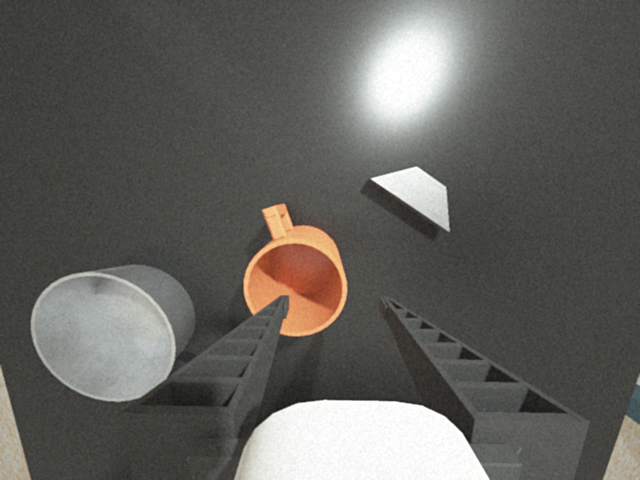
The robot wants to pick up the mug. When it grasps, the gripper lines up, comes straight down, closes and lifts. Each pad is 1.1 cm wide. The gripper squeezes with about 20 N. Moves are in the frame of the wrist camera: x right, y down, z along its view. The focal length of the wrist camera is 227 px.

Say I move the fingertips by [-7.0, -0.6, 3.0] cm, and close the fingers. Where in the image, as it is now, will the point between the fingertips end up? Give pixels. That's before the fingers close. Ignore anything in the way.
[252, 286]

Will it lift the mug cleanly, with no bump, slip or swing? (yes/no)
yes

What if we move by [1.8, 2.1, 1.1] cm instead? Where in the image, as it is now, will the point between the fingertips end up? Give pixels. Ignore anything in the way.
[355, 324]

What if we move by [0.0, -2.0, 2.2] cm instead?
[332, 271]
